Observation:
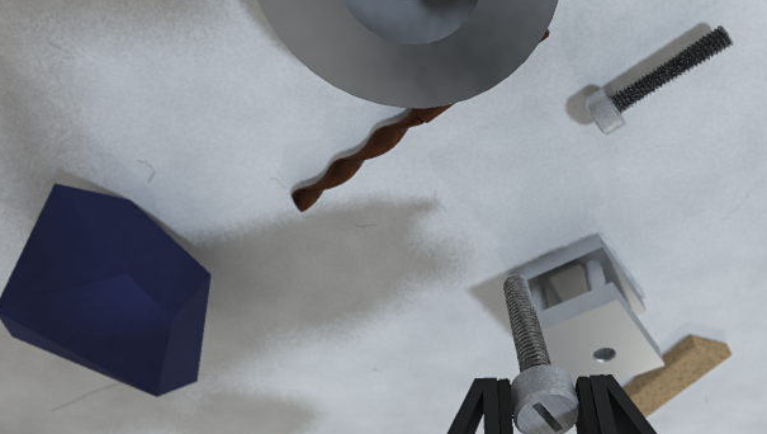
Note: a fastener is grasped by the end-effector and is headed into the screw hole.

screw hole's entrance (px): (604, 355)
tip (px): (515, 284)
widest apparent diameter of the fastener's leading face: 25 px
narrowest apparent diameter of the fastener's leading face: 20 px
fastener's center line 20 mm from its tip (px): (534, 361)
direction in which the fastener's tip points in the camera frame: [-0.10, -0.39, 0.91]
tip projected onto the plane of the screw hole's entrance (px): (510, 233)
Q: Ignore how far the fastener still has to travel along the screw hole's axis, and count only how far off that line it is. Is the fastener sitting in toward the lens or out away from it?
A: in
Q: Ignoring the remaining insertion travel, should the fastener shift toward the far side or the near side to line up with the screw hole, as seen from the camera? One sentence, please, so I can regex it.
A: It should shift toward the far side.
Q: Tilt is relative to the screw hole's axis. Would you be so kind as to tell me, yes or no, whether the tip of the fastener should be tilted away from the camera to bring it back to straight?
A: No
